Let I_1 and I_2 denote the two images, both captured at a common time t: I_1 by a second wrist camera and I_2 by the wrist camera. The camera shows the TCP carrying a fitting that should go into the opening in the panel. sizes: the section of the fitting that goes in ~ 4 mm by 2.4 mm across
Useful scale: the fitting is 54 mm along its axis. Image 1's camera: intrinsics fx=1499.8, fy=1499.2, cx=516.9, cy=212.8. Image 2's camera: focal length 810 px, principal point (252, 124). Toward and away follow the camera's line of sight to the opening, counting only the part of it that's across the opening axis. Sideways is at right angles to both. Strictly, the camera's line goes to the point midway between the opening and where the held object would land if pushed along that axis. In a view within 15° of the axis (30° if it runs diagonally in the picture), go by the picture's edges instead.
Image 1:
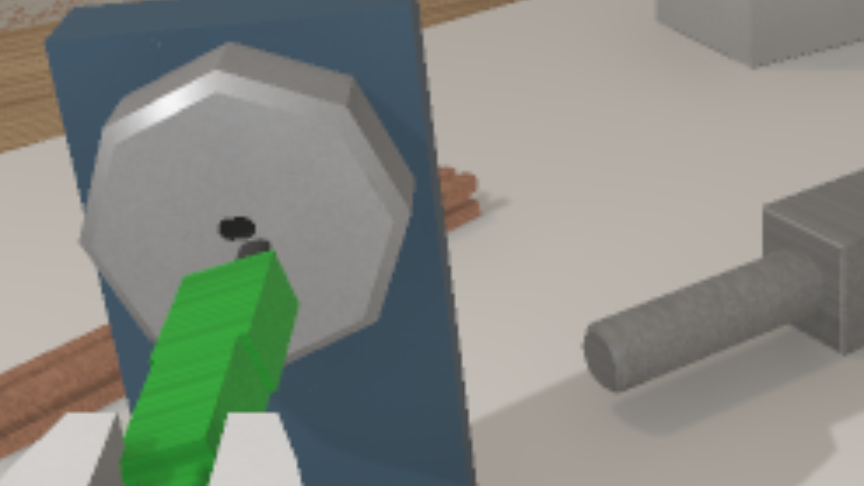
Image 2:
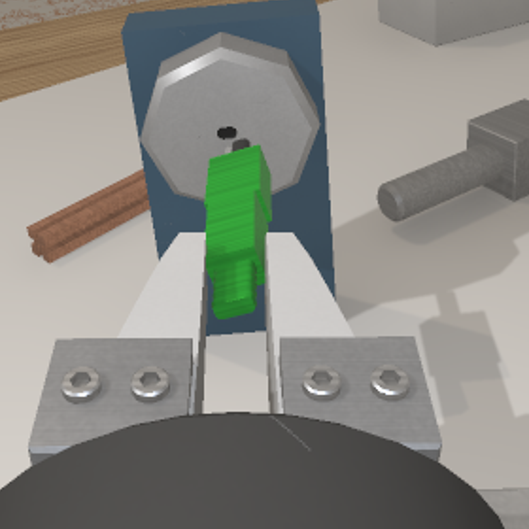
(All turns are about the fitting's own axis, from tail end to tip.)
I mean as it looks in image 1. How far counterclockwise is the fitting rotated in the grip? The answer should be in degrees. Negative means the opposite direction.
19
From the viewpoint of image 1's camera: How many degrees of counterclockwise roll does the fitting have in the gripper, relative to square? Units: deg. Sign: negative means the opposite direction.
19
